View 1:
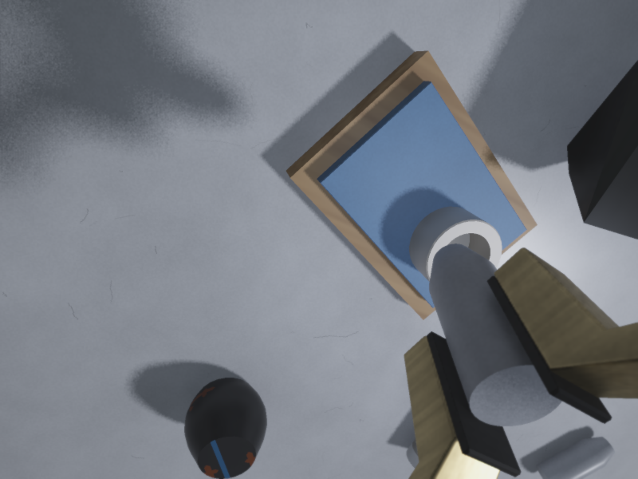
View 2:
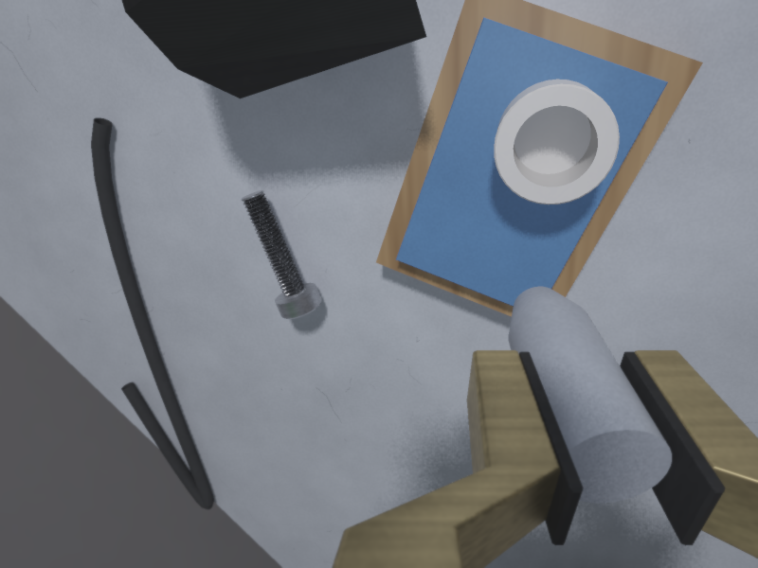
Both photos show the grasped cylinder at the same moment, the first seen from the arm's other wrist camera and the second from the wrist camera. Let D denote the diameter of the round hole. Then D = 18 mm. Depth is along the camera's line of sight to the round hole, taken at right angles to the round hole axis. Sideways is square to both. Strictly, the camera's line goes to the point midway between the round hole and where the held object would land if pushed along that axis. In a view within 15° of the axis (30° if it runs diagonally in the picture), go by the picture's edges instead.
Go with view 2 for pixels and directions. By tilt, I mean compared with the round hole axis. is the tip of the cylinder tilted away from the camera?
no
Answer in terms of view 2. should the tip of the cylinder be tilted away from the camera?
yes
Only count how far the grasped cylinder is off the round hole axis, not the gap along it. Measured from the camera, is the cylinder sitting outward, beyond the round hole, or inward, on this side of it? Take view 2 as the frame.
Outward
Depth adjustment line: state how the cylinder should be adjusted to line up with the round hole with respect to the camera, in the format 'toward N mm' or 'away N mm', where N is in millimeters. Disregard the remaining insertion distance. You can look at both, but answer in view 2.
toward 24.8 mm
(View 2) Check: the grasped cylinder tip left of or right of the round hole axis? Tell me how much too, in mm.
7.9 mm left
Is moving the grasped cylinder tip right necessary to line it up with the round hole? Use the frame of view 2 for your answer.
Yes
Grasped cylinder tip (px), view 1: [452, 259]
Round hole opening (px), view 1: [465, 259]
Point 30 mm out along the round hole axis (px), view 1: [526, 308]
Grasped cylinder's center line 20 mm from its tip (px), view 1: [479, 317]
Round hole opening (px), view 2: [554, 147]
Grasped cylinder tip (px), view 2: [536, 305]
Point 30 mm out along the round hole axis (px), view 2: [564, 182]
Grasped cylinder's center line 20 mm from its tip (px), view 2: [568, 373]
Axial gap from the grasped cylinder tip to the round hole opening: 27.4 mm
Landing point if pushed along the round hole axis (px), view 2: [533, 253]
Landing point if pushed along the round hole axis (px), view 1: [406, 220]
